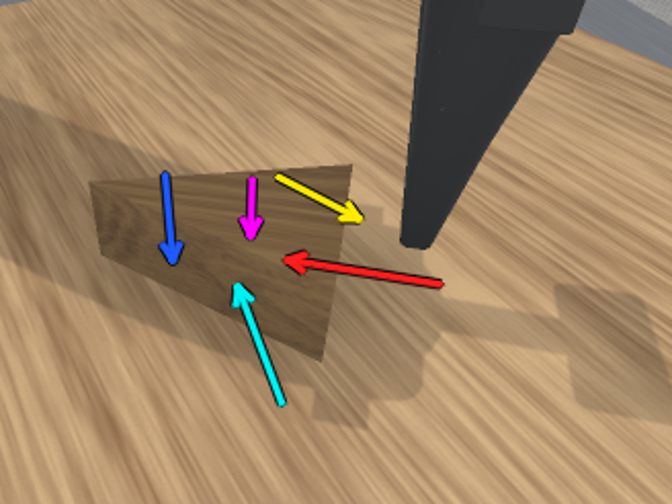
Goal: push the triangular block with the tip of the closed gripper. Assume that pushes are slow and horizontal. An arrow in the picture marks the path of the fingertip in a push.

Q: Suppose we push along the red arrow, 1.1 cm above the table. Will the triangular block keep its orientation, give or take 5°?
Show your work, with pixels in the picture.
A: The push goes from (439, 284) to (287, 260).
In the picture, it goes mostly left.
The center of mass is at (253, 244). Projected to the push's height, it's at (252, 255).
The push's line passes through the center of mass.
Pushing left, through the center of mass, slides it with almost no turn.
Answer: Yes.
